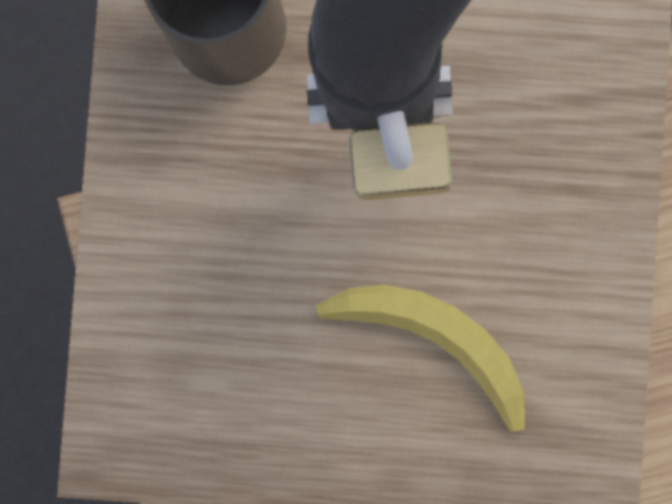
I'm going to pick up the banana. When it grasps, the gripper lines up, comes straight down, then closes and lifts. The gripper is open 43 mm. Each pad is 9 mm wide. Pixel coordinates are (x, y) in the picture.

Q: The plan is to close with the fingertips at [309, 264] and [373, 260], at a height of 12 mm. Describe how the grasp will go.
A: The fingers miss it, and close on air.
